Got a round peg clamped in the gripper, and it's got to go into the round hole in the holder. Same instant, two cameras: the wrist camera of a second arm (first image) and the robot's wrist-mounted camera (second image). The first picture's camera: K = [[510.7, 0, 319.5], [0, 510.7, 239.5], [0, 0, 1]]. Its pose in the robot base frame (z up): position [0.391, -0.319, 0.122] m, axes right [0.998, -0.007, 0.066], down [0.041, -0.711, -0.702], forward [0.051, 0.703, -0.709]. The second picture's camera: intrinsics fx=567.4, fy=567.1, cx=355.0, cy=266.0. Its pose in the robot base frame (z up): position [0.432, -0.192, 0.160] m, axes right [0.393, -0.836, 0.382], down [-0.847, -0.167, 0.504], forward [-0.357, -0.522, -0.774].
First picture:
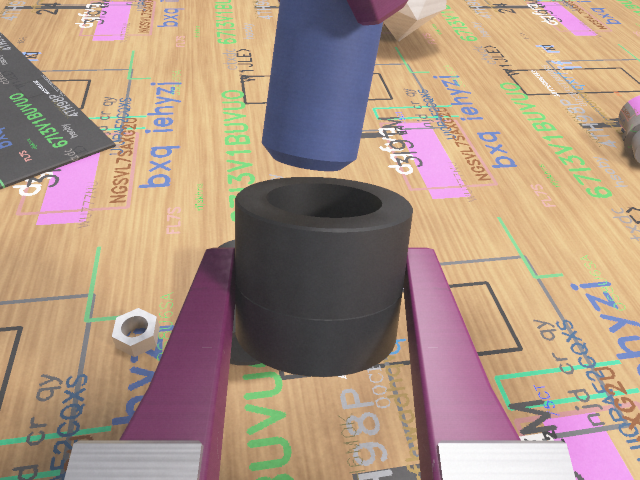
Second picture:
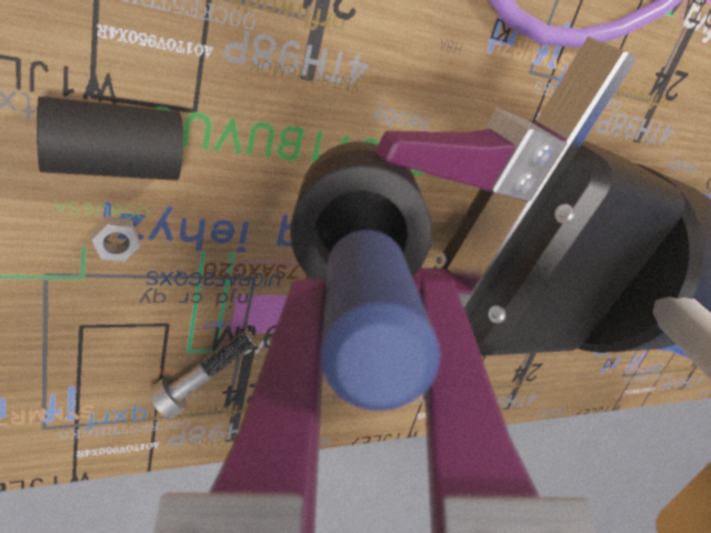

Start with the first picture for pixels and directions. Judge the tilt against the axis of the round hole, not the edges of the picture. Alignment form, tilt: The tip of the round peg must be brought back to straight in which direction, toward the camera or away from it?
The tip must be brought back 2.1° away from the camera.
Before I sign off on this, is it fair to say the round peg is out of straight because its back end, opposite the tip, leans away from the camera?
Yes
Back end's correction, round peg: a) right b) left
b
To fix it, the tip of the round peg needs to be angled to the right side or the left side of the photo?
It needs to be angled to the right side.
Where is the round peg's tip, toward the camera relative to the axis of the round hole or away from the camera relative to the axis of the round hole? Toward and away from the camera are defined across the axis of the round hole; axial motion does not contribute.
Toward
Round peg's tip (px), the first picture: [307, 162]
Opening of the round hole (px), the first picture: [324, 198]
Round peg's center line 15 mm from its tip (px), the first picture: [323, 64]
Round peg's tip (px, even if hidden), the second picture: [365, 264]
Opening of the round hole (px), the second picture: [361, 235]
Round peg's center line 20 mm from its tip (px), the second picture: [371, 298]
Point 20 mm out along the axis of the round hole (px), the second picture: [363, 274]
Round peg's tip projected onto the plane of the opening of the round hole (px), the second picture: [365, 252]
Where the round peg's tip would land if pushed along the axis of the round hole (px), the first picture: [305, 201]
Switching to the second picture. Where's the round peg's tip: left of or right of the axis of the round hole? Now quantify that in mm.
0.5 mm right
